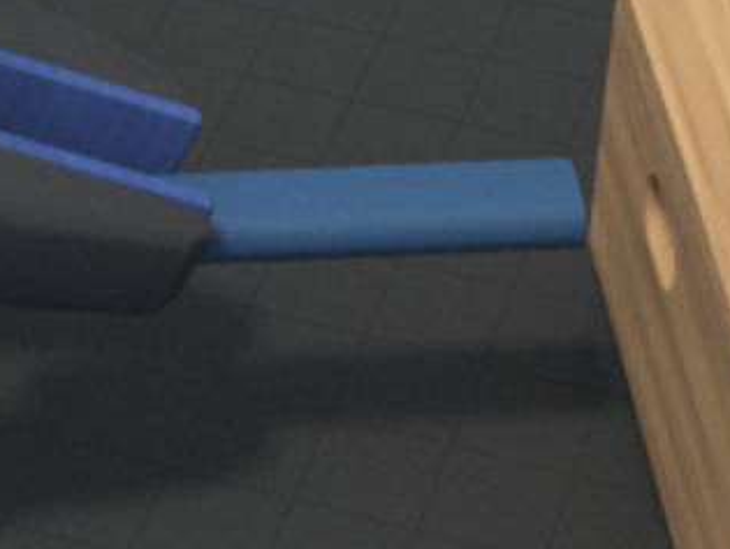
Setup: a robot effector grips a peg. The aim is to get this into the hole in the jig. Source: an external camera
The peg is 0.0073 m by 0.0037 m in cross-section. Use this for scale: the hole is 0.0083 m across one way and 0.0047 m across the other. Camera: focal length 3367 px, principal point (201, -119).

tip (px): (575, 203)
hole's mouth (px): (659, 231)
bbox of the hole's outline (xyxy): [646, 177, 673, 284]
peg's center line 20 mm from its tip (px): (277, 215)
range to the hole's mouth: 22.7 cm
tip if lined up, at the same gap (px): (582, 234)
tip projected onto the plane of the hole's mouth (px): (651, 200)

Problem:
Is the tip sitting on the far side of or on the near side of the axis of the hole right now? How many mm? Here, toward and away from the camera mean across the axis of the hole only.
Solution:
far side, 2 mm

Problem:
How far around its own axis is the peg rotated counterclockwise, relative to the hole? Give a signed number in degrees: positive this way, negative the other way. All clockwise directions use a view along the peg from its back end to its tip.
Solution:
0.0
